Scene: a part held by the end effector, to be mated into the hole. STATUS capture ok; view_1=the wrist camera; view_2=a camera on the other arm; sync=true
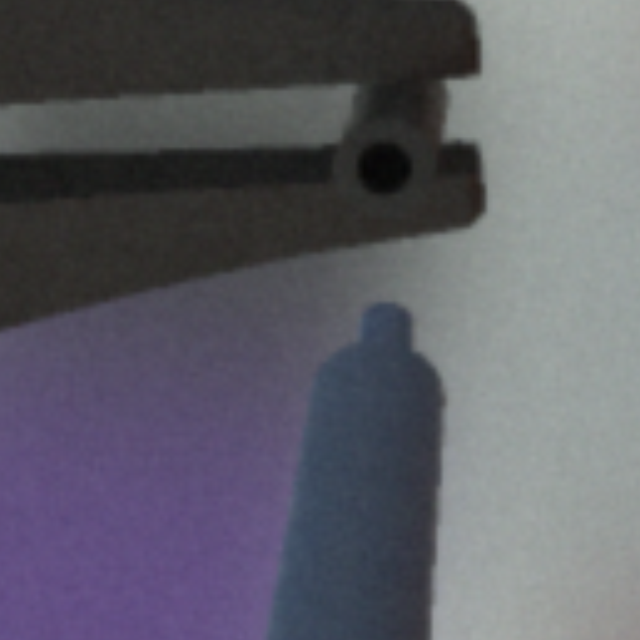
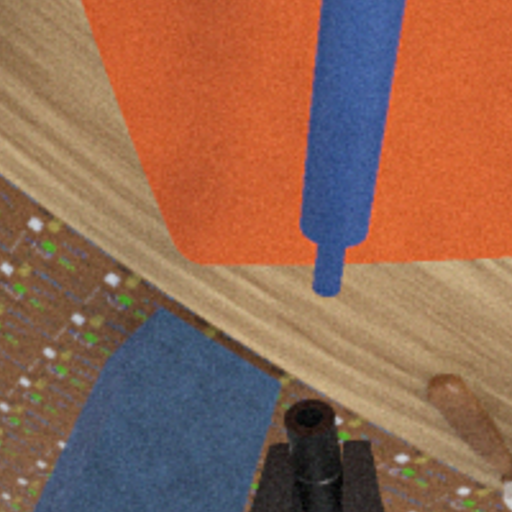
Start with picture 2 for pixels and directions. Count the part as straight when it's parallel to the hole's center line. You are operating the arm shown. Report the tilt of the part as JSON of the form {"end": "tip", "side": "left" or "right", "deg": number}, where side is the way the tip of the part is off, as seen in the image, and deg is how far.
{"end": "tip", "side": "left", "deg": 10.8}
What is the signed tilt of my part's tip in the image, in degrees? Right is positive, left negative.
-10.8°
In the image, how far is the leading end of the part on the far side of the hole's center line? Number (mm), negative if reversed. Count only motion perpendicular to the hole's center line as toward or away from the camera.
+1
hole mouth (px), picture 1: [384, 168]
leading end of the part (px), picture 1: [387, 325]
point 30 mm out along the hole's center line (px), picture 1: [356, 282]
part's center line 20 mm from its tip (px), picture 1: [368, 478]
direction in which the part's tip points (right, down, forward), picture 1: [0.01, -0.43, 0.90]
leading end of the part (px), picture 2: [326, 288]
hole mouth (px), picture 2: [309, 417]
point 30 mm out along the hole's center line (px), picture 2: [283, 259]
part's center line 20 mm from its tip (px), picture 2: [342, 160]
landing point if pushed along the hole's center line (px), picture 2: [342, 409]
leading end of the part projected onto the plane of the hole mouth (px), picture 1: [406, 231]
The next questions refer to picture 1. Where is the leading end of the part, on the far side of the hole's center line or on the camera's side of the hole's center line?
far side
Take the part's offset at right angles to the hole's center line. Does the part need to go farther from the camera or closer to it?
Closer to the camera, by 4 mm.
